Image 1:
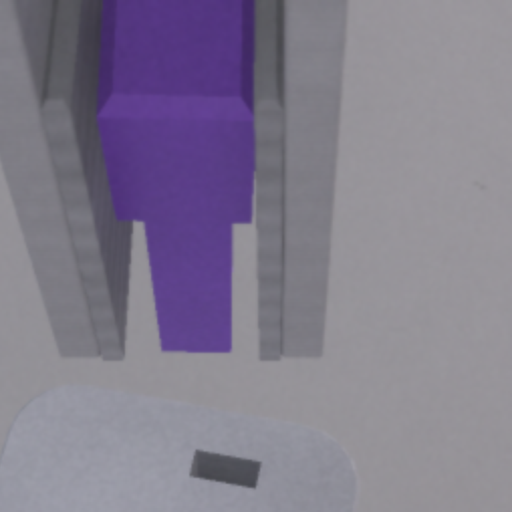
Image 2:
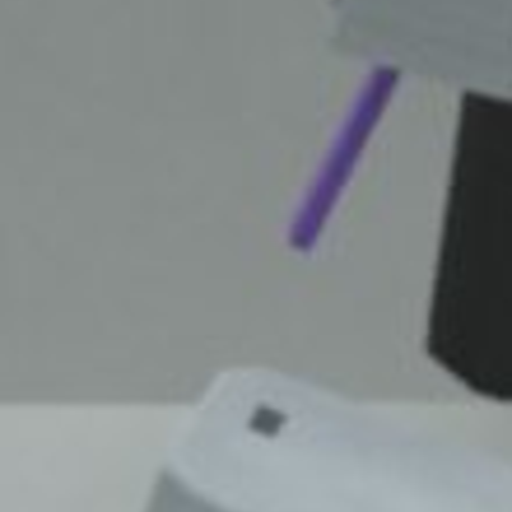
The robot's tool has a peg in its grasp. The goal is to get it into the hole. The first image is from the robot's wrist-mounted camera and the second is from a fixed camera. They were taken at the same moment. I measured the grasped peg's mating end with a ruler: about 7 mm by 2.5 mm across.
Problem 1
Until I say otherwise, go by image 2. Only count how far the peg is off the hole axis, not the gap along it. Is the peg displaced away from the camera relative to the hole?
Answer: No

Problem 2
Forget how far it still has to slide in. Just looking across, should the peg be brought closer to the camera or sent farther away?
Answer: farther away

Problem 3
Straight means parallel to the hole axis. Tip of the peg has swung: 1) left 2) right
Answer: 1

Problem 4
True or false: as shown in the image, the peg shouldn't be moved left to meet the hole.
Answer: True

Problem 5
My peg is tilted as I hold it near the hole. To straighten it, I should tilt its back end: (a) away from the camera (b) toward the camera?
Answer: b

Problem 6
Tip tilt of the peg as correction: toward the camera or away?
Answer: As correction, the tip should be tilted 2° away from the camera.

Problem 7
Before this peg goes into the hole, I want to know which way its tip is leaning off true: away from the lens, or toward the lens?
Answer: Toward the lens
